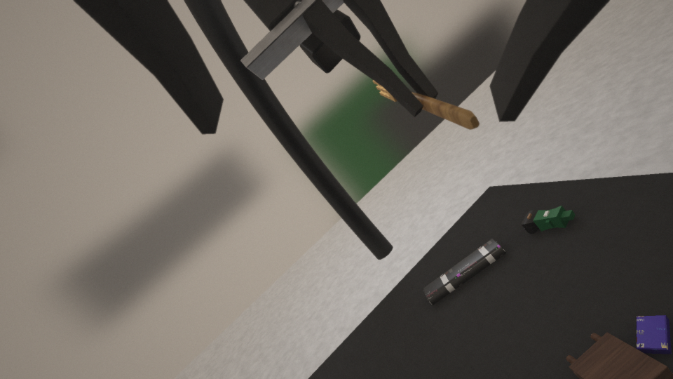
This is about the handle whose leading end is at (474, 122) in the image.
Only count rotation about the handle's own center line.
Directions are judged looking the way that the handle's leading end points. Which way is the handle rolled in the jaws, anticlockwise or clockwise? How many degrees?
anticlockwise, 7 degrees
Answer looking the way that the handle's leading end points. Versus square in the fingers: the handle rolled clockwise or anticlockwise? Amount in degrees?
anticlockwise, 7 degrees
